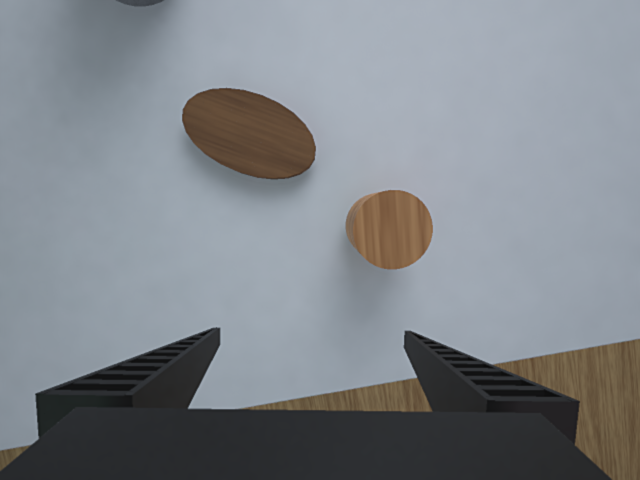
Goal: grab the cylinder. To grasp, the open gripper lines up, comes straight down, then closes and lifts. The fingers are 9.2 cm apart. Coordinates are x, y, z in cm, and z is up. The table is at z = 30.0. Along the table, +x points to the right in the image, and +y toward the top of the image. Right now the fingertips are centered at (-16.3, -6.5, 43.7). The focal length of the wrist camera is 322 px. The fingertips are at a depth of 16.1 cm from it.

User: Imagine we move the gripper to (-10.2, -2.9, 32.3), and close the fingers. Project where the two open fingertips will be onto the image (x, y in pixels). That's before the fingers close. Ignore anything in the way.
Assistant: (331, 239) and (440, 242)

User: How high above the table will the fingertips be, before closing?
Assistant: 2.3 cm

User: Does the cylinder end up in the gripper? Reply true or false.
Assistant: true
